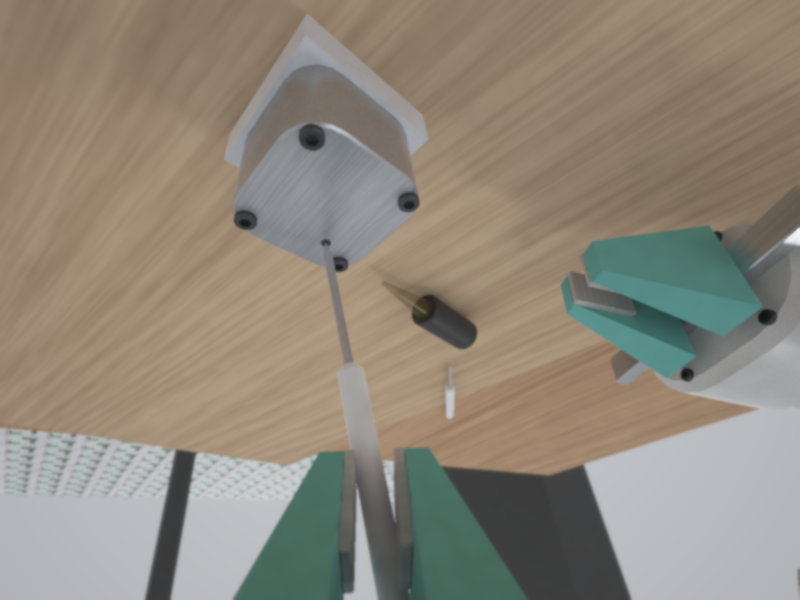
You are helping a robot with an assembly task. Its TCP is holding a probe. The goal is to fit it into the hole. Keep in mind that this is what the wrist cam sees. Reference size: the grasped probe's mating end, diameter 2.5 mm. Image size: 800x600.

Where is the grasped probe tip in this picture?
(325, 243)

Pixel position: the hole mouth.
(325, 243)

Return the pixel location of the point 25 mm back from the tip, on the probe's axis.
(339, 317)

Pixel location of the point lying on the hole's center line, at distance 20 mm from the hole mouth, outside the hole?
(325, 296)

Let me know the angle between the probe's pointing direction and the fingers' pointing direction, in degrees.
37

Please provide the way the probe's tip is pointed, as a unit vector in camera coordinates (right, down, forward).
[-0.23, -0.88, 0.41]

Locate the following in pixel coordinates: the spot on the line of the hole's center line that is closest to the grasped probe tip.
(325, 243)

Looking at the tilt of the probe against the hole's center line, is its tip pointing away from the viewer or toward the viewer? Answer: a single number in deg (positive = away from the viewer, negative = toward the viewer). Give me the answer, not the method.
-9

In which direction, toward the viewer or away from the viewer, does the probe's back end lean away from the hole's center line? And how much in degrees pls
9° away

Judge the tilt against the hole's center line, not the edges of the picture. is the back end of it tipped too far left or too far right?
right

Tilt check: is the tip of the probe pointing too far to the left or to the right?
left
